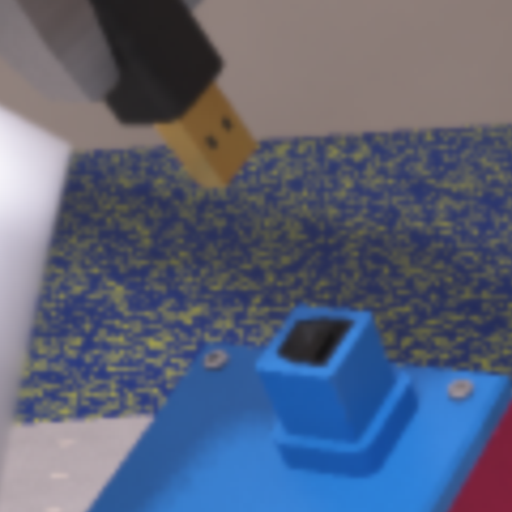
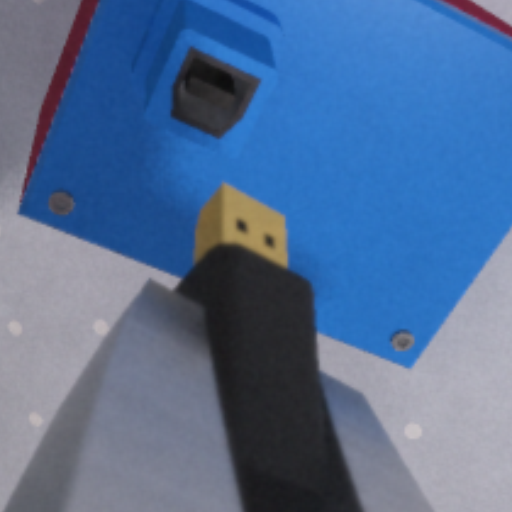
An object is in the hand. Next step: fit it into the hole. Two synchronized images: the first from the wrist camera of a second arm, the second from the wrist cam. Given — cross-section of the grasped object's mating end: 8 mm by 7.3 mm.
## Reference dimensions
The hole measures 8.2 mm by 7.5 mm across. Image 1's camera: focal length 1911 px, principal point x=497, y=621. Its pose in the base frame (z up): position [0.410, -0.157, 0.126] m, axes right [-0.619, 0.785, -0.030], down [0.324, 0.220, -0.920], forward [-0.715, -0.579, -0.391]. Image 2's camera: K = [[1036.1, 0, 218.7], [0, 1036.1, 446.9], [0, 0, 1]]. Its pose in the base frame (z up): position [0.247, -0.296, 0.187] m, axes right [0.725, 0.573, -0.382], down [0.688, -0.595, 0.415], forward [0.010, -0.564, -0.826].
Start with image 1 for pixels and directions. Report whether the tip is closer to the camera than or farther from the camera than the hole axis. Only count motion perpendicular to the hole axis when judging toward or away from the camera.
Closer
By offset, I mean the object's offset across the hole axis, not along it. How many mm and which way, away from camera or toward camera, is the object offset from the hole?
1.0 mm toward the camera.
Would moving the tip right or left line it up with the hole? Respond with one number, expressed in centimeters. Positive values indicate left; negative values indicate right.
-0.20
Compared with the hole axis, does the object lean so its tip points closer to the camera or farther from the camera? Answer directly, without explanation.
Closer
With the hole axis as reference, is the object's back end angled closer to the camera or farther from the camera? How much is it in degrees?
Farther, 6°
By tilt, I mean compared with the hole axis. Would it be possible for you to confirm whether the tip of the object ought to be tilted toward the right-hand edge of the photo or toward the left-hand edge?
It ought to be tilted toward the left-hand edge.
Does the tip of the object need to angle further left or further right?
Further left
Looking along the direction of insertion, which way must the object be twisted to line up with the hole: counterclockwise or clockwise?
counterclockwise
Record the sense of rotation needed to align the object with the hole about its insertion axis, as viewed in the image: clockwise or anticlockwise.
anticlockwise
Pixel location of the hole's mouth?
x=313, y=340
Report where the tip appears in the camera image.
x=224, y=168
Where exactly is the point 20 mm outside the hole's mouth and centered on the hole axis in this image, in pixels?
x=267, y=230
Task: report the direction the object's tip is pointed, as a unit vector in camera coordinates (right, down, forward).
[0.45, 0.62, 0.64]
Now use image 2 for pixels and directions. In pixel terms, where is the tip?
x=235, y=220
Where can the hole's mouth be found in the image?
x=210, y=96
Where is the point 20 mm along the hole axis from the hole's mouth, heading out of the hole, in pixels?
x=216, y=160
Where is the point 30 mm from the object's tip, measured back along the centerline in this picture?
x=236, y=438
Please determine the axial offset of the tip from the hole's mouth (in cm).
3.19 cm
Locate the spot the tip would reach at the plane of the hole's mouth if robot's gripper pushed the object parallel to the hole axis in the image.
x=222, y=108
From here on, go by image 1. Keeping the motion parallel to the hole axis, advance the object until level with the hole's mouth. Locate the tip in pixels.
x=302, y=349
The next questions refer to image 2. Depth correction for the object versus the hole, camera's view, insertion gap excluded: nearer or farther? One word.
nearer
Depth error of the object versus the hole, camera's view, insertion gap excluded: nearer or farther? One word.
farther
